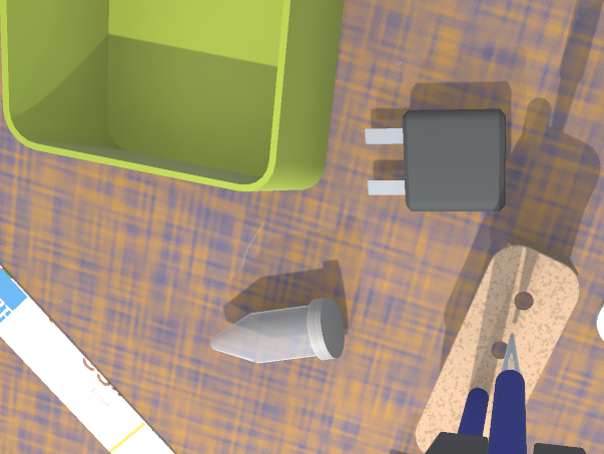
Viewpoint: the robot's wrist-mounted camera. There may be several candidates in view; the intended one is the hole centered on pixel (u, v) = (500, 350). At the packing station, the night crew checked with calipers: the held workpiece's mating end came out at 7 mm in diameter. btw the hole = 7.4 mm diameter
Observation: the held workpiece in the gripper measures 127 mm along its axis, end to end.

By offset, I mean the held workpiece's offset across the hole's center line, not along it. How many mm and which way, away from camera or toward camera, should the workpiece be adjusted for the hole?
8 mm away from the camera.
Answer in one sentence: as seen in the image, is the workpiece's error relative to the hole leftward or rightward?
Its error is rightward.
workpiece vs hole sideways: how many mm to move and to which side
4 mm, left
